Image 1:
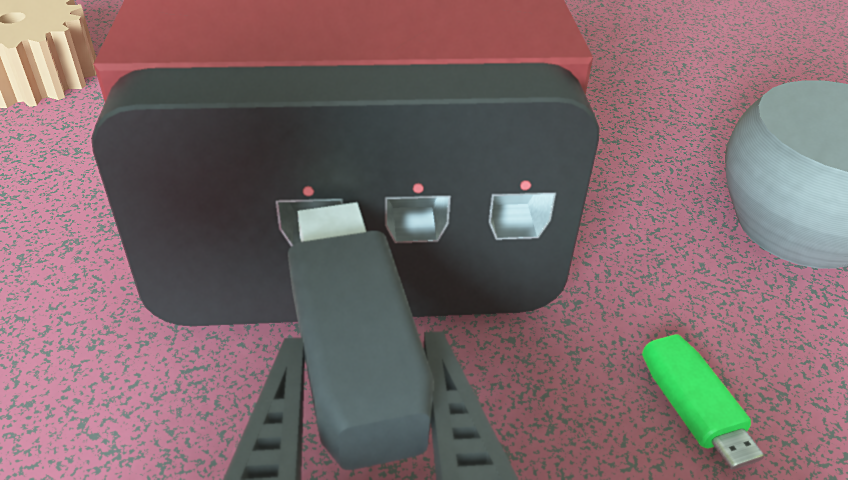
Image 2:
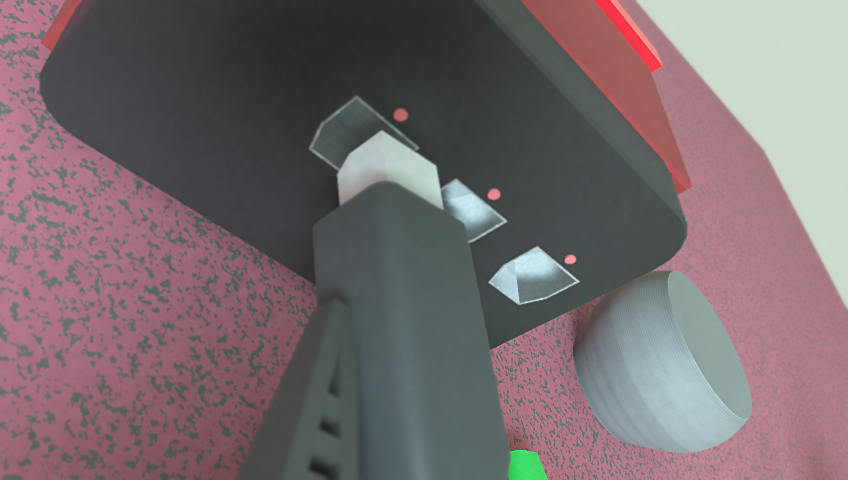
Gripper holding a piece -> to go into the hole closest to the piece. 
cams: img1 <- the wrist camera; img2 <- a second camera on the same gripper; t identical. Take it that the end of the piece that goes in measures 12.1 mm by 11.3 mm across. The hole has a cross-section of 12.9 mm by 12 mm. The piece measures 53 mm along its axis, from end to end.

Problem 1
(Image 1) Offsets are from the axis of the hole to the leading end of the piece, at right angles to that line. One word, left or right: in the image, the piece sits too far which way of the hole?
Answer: right
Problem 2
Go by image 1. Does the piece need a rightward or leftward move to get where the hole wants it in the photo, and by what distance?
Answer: Leftward, 3.6 mm
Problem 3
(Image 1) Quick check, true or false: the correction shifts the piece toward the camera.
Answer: False
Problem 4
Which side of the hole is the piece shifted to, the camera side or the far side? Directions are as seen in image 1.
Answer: The camera side, 1.8 mm.
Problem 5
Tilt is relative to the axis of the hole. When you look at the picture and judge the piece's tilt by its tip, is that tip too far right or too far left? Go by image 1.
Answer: The tip is too far left.
